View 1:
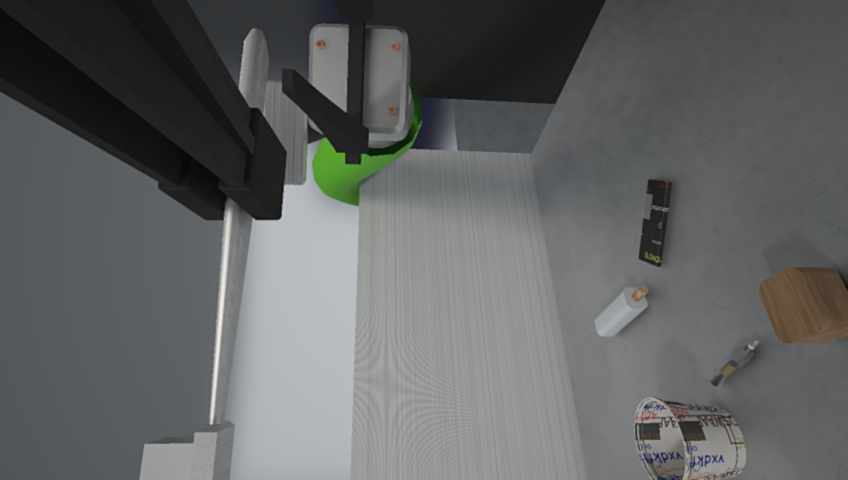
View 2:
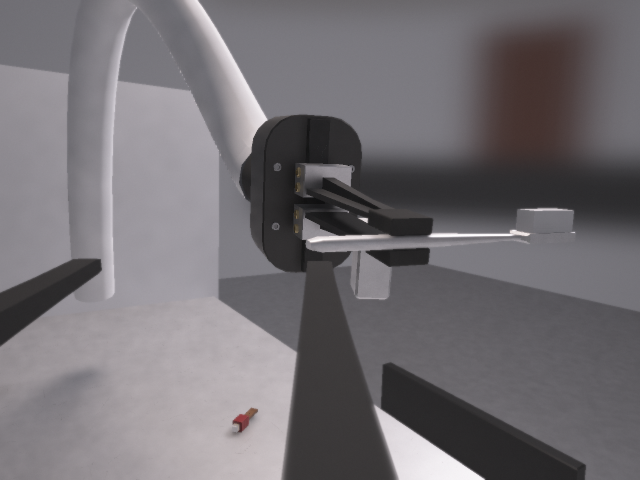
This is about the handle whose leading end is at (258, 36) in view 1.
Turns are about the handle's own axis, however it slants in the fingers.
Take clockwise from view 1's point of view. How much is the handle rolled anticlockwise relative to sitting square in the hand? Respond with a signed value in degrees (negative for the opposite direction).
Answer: -5.2
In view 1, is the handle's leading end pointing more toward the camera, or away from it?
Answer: Away
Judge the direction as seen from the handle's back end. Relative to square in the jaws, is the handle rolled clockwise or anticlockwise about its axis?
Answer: Clockwise
